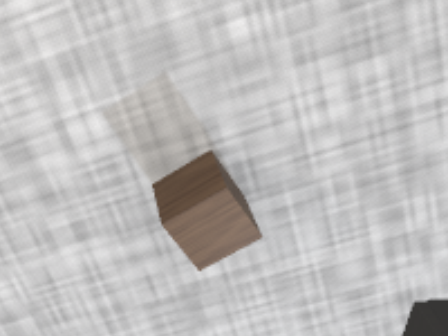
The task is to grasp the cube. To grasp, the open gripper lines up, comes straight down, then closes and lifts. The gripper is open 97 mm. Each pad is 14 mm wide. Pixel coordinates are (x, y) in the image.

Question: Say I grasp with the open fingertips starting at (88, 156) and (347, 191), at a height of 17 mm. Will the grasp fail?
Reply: Yes
